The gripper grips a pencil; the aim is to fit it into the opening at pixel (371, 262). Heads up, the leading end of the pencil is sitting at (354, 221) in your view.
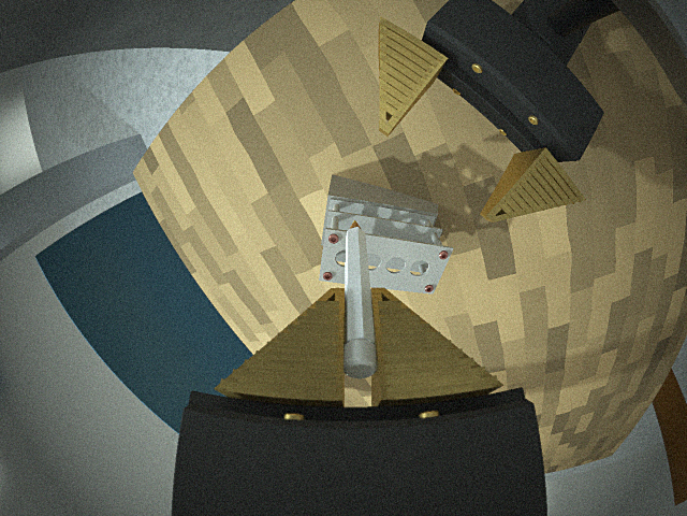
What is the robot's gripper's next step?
Shift the pencil 0.8 cm right and 3.1 cm away from the camera. Then slide it straight in.
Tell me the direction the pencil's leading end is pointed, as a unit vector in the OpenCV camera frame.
[0.00, -0.57, 0.82]
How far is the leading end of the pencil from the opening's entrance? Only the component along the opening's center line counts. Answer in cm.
0.2 cm
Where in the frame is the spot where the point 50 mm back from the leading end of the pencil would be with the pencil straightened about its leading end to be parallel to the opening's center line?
(357, 277)
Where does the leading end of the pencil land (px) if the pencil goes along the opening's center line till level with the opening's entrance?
(354, 219)
